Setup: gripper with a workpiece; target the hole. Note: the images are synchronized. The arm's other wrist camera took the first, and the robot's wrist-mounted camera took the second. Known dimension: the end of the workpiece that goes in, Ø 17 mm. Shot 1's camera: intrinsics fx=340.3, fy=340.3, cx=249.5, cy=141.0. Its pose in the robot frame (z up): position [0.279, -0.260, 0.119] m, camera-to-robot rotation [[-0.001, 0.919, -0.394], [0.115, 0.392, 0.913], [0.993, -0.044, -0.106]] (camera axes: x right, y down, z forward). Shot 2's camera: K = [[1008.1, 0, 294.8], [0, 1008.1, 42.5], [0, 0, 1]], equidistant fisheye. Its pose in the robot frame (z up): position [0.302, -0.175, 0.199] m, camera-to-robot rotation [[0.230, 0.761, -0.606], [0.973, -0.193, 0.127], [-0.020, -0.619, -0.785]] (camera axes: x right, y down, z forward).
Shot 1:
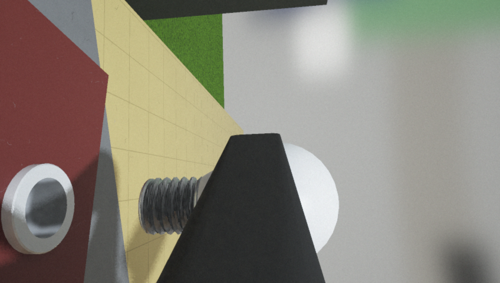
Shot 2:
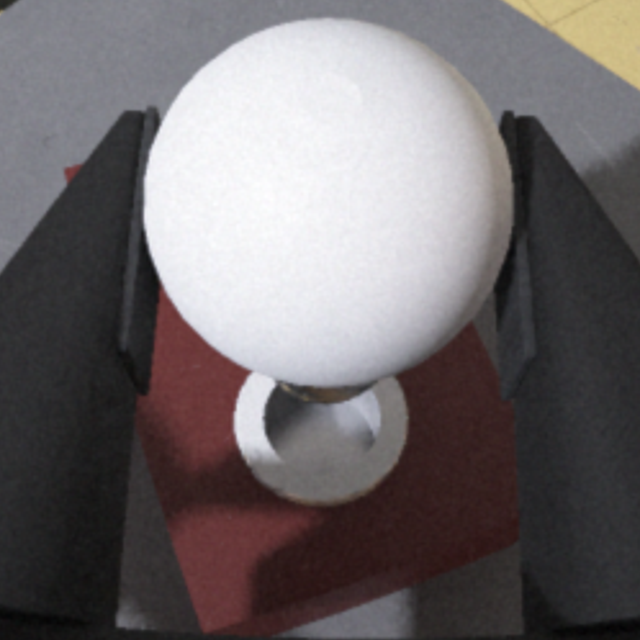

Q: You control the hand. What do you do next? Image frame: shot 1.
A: It's lined up and straight, so push it straight in.
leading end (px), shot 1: [149, 205]
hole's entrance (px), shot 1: [47, 207]
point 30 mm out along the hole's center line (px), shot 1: [141, 205]
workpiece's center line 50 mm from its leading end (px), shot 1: [318, 201]
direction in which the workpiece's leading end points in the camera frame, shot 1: [-0.99, 0.04, 0.11]
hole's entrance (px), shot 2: [321, 418]
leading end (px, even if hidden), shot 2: [326, 345]
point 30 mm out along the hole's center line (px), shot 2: [322, 351]
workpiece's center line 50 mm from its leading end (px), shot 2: [329, 133]
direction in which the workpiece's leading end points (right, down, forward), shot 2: [0.02, 0.62, 0.79]
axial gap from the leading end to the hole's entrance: 32.4 mm
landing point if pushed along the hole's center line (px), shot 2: [324, 418]
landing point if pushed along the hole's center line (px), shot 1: [48, 208]
